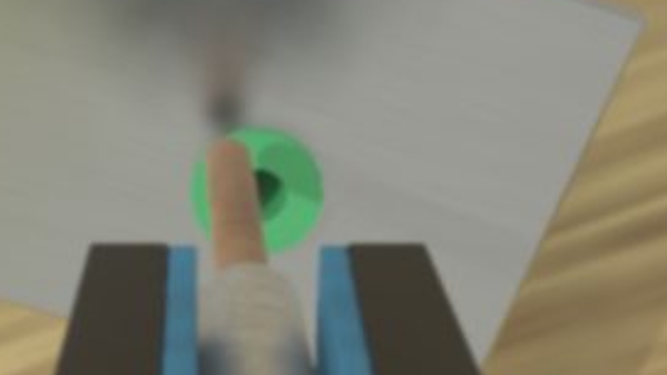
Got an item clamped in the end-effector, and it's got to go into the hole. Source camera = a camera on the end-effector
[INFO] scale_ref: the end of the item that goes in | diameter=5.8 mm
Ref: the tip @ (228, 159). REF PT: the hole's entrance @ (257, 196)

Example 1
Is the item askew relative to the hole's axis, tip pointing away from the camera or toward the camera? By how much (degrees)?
0°

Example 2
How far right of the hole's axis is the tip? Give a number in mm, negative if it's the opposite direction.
-3.3

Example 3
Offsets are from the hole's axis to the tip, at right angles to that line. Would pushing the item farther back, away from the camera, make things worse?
No

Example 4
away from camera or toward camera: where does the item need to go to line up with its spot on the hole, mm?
away from camera, 8.0 mm

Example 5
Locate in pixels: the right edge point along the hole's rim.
(286, 193)

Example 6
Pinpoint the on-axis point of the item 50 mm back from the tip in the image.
(252, 354)

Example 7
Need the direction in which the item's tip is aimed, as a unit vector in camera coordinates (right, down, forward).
[-0.03, -0.44, 0.90]

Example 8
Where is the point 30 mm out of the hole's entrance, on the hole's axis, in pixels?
(269, 300)

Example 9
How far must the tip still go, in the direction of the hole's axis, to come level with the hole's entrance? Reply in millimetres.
6.3 mm
